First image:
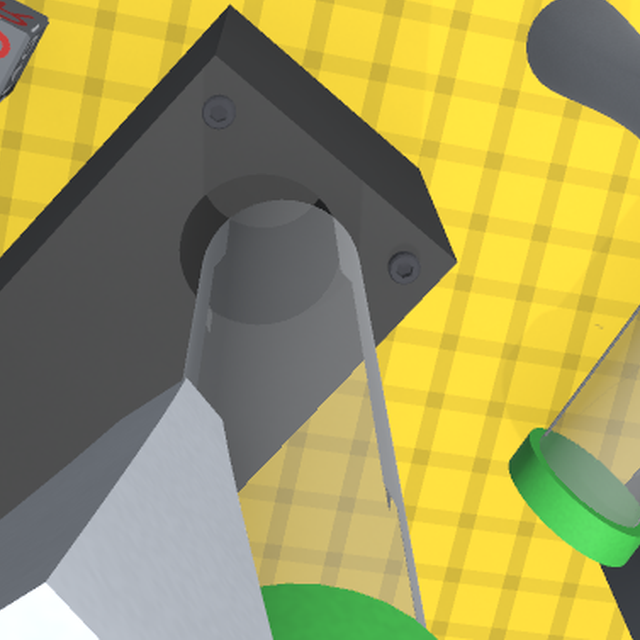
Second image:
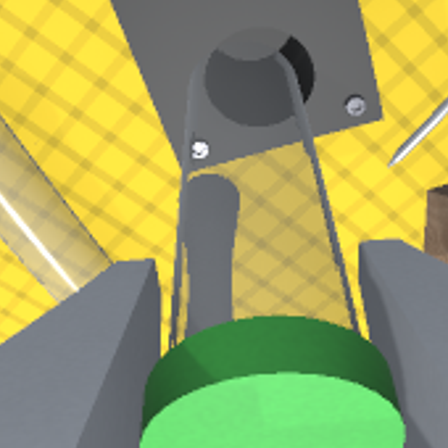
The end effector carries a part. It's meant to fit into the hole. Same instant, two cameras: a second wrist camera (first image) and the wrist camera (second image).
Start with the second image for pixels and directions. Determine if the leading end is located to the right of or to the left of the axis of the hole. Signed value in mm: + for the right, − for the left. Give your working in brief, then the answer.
Leading end at (243, 89), hole at (259, 78)
Gap along the axis ≈ 2.2 mm
Pushed straight in, it lands at (242, 84)
Its miss has a component of 17.7 px to the left
Scale that way ≈ 4.94 px/mm
Offset = 17.7 / 4.94 = 3.6 mm
Final answer: -3.6
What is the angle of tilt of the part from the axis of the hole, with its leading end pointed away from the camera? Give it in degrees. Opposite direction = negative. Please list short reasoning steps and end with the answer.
Leading end at (243, 89)
50 mm back along its center line: (256, 247)
If it were straight, that would be at (260, 248)
The difference has a component of 1.8 px nearer to the camera
At about 5.75 px/mm, that's 1.8 / 5.75 = 0.3 mm
Its rear end leans asin(0.3 / 50) = 0° that way
Final answer: 0
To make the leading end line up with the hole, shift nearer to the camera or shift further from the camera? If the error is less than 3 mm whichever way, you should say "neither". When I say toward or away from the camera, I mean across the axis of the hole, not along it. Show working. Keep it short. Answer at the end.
The second image: leading end at (243, 89), hole at (259, 78)
The first image: leading end at (281, 271), hole at (260, 250)
Let g be the gap along the axis, d the offset away from the second image's camera, and s the offset to the right in the second image
s ≈ -3.6 mm
In the second image it looks 1.6 mm out along the axis: 0.41 g + 0.91 d + 0.03 s = 1.6
In the first image it looks 2.8 mm out along the axis: 0.39 g - 0.61 d - 0.69 s = 2.8
Solving: g = 2.2 mm, d = 0.9 mm
Final answer: neither
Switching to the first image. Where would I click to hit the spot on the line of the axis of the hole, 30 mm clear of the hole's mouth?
(255, 357)
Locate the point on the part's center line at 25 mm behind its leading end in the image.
(282, 364)
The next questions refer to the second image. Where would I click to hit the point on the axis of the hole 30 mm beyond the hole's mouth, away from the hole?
(272, 154)
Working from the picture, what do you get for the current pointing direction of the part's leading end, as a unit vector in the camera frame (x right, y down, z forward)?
[-0.03, -0.62, 0.79]
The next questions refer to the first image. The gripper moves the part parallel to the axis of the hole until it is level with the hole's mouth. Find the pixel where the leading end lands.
(281, 265)
